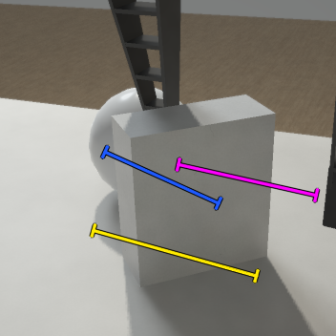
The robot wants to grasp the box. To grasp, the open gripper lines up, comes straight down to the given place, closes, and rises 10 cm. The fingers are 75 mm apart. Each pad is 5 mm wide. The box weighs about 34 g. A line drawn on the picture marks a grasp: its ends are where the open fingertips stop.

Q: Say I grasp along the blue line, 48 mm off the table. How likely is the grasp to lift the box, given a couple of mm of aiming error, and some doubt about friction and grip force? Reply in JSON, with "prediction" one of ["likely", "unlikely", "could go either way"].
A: {"prediction": "likely"}
